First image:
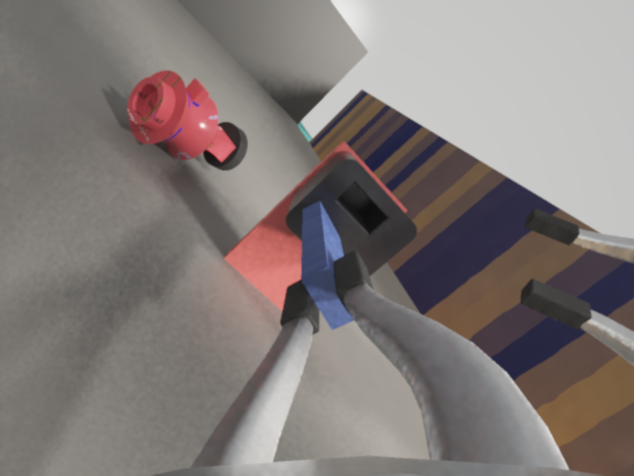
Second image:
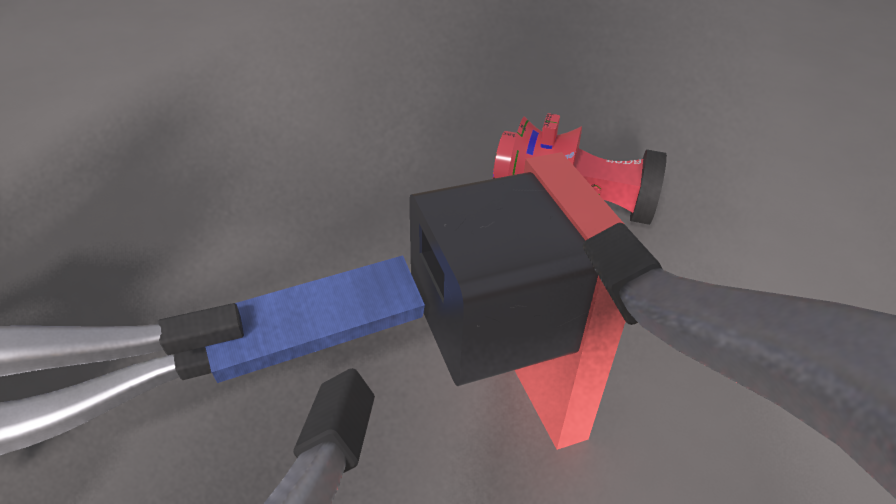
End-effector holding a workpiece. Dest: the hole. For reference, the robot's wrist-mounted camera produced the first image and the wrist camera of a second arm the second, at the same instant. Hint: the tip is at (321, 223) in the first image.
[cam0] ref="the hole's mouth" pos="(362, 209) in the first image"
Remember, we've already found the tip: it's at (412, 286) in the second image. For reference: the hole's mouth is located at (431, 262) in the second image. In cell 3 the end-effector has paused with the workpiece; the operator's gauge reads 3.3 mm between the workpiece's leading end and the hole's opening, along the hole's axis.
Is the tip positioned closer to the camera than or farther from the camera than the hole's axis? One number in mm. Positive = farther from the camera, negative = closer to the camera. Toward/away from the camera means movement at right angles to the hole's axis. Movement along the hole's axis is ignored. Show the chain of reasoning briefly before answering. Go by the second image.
The second image: tip at (412, 286), hole at (431, 262)
The first image: tip at (321, 223), hole at (362, 209)
Let g be the gap along the axis, d the offset away from the second image's camera, and s the offset downward in the second image
s ≈ 5.8 mm
In the second image it looks 7.4 mm out along the axis: 0.97 g + 0.23 d = 7.4
In the first image it looks -18.8 mm across the axis (right is positive): -0.9 d - 0.44 s = -18.8
Solving: g = 3.3 mm, d = 18.1 mm
So: 18.1
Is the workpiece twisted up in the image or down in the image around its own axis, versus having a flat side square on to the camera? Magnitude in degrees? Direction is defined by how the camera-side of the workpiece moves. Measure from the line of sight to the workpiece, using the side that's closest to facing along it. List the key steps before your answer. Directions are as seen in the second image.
Across its tip, its midline runs from (402, 262) to (423, 311)
Square to the camera, that would run from (404, 257) to (421, 314)
So it's rolled about 27° up in the image
So: 27° up
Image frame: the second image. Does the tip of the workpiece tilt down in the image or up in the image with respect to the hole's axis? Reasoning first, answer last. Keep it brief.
Tip at (412, 286)
50 mm back along its center line: (256, 333)
If it were straight, that would be at (253, 322)
The difference has a component of 10.8 px down in the image
At about 3.33 px/mm, that's 10.8 / 3.33 = 3.2 mm
Its back end leans asin(3.2 / 50) = 4° that way, so its tip points up in the image
So: up
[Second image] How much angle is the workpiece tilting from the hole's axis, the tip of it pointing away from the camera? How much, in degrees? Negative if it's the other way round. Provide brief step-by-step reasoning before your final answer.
If it were straight, the workpiece would be seen about 79° from end-on
It's seen about 77° from end-on
Its back end leans 79 - 77 = 2° closer to the camera, so its tip points farther from the camera
So: 2
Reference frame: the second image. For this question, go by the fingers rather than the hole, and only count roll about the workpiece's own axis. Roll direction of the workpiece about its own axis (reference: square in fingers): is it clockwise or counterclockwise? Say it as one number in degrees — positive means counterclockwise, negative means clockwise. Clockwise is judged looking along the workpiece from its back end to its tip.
-3
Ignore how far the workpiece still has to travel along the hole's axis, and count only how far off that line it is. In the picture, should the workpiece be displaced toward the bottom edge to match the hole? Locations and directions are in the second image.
No
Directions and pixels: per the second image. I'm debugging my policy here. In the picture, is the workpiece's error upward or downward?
Downward
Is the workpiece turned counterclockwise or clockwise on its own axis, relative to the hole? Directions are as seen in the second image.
clockwise
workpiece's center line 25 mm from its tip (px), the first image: (323, 245)
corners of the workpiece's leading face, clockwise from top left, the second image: (402, 255), (424, 305), (422, 317), (401, 268)
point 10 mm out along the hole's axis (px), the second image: (398, 270)
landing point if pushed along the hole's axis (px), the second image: (422, 283)
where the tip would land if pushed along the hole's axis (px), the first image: (321, 221)
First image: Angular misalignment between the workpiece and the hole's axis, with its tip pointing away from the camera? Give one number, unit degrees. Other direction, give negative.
-4
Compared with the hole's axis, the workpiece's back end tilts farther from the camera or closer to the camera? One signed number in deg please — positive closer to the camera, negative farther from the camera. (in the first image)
-4
